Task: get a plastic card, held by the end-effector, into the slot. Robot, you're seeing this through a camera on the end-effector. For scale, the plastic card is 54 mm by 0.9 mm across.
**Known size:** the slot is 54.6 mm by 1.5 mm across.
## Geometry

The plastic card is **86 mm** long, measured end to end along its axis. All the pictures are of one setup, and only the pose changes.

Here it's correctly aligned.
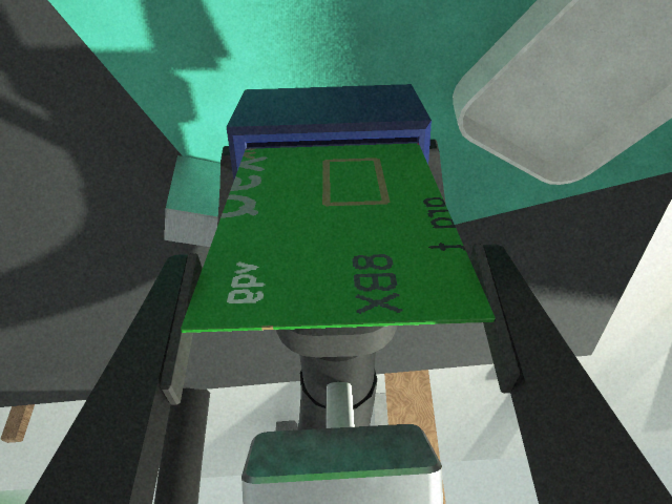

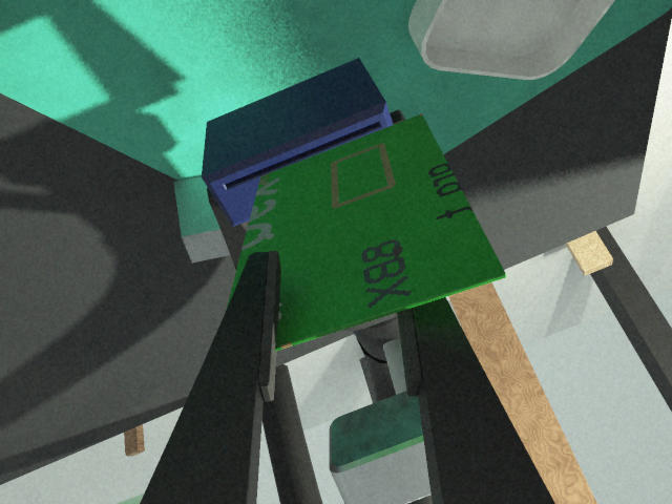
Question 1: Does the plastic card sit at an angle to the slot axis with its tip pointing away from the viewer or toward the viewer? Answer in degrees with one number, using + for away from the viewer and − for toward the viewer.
+7
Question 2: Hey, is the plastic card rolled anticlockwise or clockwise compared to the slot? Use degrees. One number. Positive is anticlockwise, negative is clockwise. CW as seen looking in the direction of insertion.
+1
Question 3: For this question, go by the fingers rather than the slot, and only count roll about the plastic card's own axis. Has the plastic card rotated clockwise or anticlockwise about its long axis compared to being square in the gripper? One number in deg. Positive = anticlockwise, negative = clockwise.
+20
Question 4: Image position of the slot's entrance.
(301, 156)
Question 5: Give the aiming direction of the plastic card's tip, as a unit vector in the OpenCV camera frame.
[-0.02, -0.53, 0.85]
